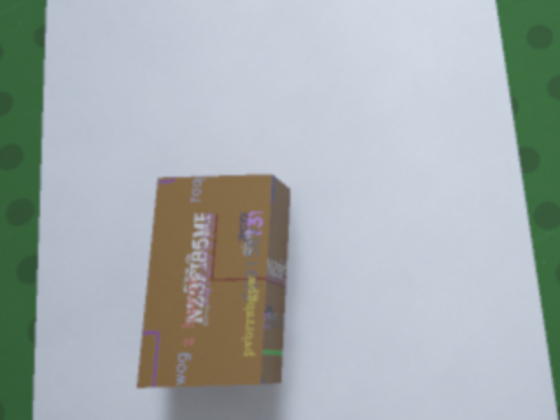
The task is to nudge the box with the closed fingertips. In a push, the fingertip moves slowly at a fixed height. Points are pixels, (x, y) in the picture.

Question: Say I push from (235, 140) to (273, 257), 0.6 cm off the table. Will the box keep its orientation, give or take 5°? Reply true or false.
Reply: false
